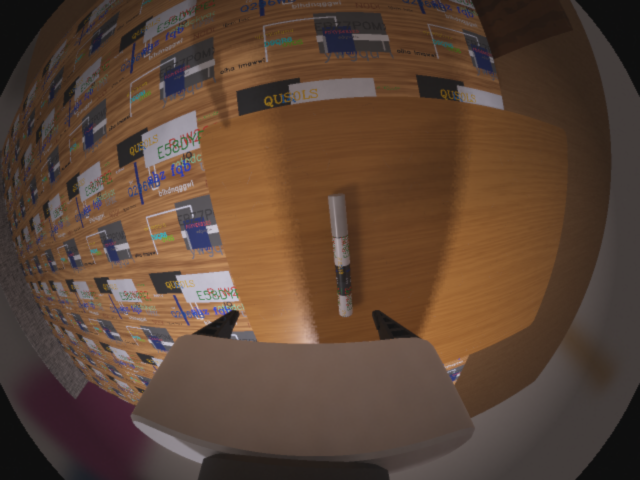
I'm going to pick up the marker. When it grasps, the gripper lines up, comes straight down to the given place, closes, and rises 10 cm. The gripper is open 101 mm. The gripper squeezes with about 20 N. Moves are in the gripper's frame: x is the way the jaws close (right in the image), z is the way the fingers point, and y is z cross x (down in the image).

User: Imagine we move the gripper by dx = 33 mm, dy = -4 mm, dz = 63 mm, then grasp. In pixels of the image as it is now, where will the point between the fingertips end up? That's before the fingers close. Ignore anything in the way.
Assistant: [340, 270]

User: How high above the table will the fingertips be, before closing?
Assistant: 25 mm

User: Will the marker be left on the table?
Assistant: Yes
